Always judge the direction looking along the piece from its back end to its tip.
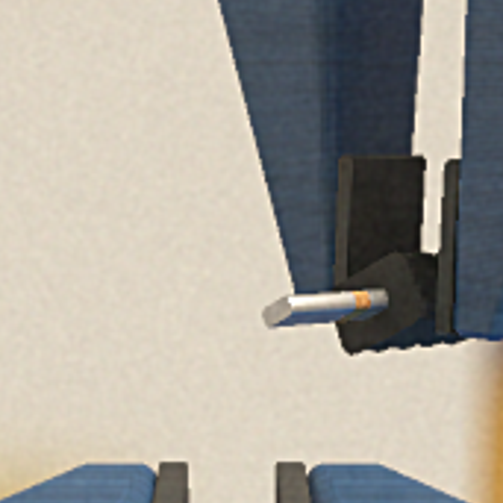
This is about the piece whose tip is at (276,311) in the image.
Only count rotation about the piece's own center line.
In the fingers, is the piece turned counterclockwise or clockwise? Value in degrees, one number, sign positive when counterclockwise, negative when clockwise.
-27
